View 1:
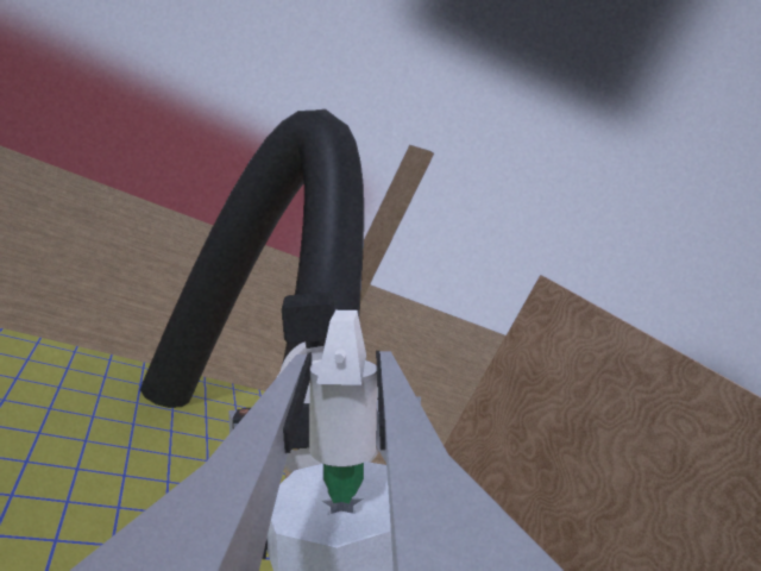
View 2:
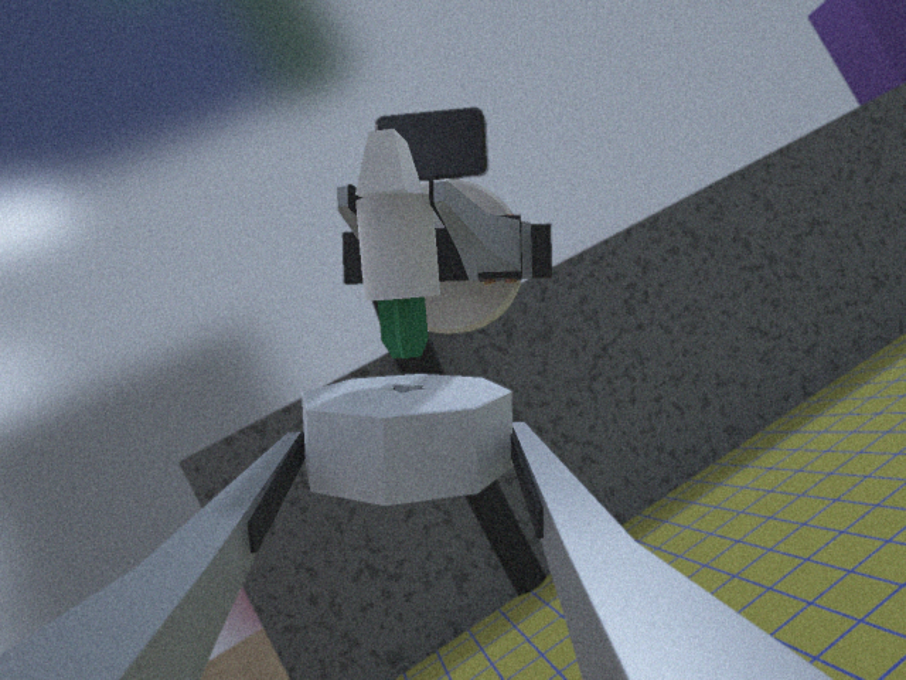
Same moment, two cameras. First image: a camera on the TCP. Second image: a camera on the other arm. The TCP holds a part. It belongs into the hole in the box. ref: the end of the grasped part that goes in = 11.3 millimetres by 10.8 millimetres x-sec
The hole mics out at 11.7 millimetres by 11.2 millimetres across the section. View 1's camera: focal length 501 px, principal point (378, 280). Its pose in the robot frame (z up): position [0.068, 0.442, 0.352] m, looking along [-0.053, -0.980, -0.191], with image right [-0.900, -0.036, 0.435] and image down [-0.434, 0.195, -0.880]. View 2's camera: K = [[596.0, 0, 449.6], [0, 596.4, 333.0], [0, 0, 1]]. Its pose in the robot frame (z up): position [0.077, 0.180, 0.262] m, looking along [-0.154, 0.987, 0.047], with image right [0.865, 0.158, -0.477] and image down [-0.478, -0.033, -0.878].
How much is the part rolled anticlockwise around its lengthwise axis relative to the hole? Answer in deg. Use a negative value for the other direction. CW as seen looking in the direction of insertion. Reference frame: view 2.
-2
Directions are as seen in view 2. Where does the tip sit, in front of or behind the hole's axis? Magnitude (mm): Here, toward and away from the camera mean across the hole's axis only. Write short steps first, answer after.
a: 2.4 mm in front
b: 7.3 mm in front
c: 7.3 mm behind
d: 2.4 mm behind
View 2: tip at (407, 356), hole at (406, 387)
View 1: tip at (342, 497), hole at (341, 503)
Let g be the gap along the axis, d the offset away from view 2's camera, and s the offset to the right in view 2
s ≈ 0.5 mm
In view 2 it looks 7.3 mm out along the axis: 0.98 g + 0.18 d = 7.3
In view 1 it looks 1.4 mm out along the axis: 0.86 g - 0.52 d - 0.05 s = 1.4
Solving: g = 6.1 mm, d = 7.3 mm
So: c
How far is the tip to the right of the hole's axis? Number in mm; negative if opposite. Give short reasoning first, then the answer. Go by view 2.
Tip at (407, 356), hole at (406, 387)
Gap along the axis ≈ 6.1 mm
Pushed straight in, it lands at (408, 381)
Its miss has a component of 2.3 px to the right
Scale that way ≈ 4.3 px/mm
Offset = 2.3 / 4.3 = 0.5 mm
So: 0.5
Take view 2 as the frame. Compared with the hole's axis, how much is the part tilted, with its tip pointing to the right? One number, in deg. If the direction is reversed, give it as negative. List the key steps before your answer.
Tip at (407, 356)
50 mm back along its center line: (389, 142)
If it were straight, that would be at (400, 141)
The difference has a component of 11.5 px to the left
At about 4.35 px/mm, that's 11.5 / 4.35 = 2.6 mm
Its rear end leans asin(2.6 / 50) = 3° that way, so its tip points to the right
So: 3
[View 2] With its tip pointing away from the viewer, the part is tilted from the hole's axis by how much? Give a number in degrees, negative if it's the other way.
-1
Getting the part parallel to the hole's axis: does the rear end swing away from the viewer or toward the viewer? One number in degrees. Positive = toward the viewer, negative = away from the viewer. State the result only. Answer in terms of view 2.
1
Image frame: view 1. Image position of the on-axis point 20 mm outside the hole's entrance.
(338, 438)
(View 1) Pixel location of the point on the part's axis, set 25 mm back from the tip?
(343, 410)
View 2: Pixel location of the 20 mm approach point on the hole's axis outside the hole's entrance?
(403, 299)
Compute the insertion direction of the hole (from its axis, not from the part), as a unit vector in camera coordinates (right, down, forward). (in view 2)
[0.03, 1.00, 0.10]
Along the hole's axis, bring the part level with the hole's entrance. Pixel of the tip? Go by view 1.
(343, 518)
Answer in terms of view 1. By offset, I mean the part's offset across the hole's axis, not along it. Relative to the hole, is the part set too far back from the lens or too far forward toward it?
Too far forward toward the lens, 7.3 mm.
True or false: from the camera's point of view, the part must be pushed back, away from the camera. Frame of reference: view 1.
True
